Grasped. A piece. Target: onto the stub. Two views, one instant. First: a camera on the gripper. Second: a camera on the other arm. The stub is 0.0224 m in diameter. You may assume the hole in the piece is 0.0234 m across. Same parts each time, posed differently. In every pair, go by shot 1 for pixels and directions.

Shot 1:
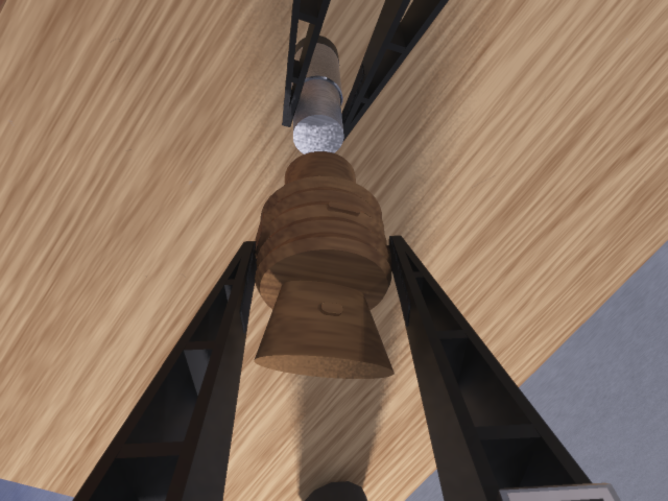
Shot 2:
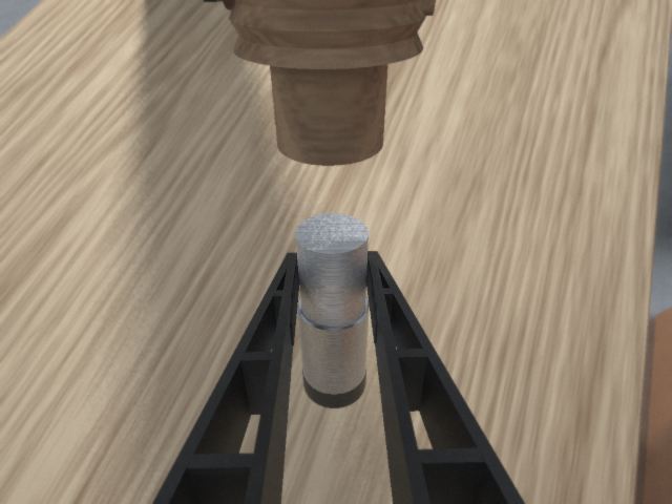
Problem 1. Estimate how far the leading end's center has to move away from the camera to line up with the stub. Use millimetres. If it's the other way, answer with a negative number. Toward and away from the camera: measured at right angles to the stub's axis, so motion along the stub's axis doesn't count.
0.0

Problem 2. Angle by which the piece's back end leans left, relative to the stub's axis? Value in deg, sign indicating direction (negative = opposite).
0

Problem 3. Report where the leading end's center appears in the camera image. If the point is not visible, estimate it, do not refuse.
[320, 179]

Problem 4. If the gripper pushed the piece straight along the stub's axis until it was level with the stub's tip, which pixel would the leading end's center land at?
[318, 137]

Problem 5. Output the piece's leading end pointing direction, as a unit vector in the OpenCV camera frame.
[-0.05, -0.77, 0.64]

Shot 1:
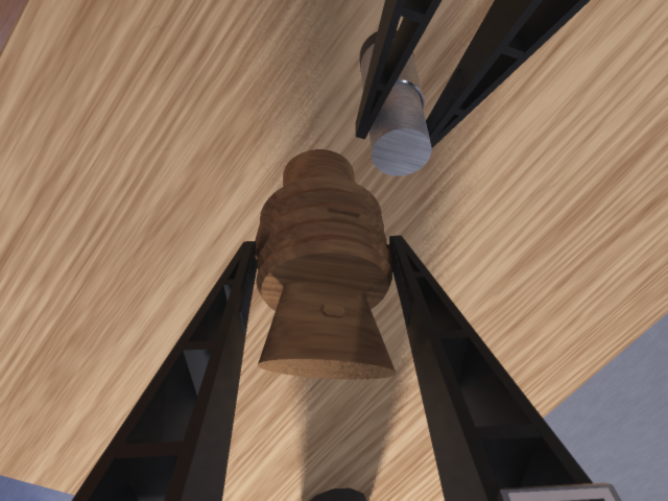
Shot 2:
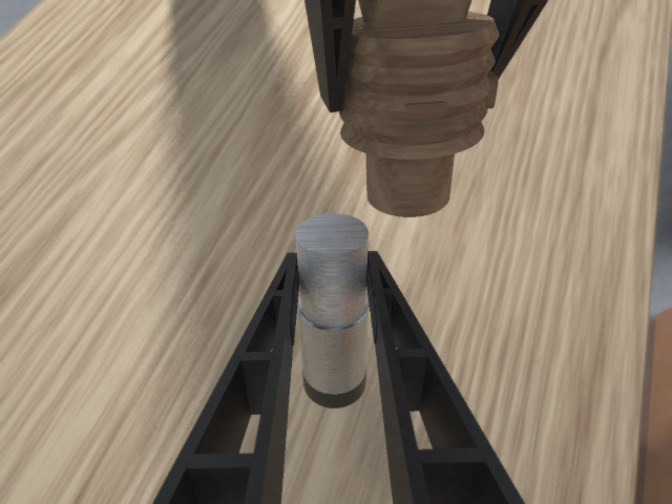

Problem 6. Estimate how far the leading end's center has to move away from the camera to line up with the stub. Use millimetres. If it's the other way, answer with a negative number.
-7.9

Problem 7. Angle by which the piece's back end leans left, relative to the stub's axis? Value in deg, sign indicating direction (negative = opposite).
-3

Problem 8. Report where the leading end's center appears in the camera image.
[318, 177]

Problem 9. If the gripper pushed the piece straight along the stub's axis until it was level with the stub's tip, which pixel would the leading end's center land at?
[318, 175]

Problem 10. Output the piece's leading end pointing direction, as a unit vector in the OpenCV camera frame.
[-0.06, -0.79, 0.61]
